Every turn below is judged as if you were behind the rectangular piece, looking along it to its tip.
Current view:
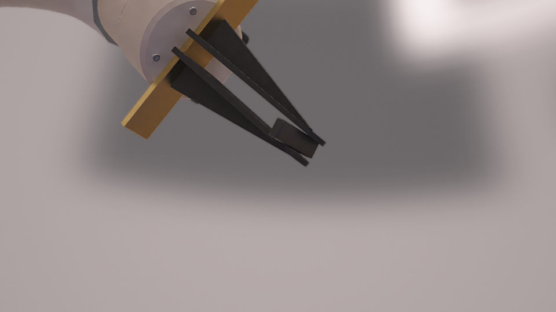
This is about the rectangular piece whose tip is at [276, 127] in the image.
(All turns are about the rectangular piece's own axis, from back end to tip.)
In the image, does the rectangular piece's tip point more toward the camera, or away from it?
toward

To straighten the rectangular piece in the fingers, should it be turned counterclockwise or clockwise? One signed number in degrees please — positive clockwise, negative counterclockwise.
-13
